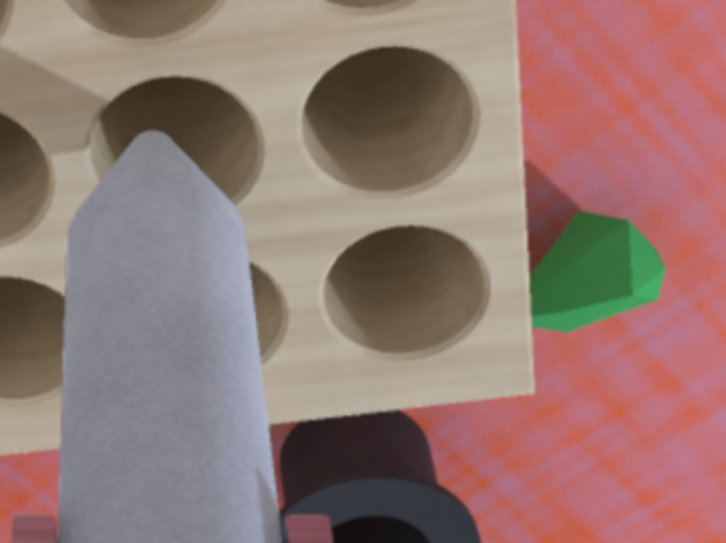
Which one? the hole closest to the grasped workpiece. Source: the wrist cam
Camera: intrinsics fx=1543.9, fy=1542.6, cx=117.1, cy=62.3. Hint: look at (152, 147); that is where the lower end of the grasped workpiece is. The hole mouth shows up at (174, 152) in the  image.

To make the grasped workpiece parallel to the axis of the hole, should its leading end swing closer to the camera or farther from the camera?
farther
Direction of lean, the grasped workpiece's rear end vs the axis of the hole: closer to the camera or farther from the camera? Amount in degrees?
4 degrees farther
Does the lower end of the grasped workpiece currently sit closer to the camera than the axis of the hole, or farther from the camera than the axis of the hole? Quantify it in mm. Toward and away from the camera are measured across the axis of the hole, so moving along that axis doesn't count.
3 mm closer
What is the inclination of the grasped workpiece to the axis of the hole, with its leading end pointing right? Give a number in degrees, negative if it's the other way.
-1
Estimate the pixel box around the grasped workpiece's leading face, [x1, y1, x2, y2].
[131, 130, 172, 163]
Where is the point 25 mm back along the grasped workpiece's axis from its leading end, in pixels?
(157, 273)
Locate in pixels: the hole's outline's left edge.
(90, 153)
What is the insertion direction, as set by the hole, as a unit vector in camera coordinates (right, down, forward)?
[0.02, -0.49, 0.87]
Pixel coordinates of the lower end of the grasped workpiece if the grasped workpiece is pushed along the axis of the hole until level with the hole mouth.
(152, 135)
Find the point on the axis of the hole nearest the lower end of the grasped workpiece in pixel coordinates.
(174, 164)
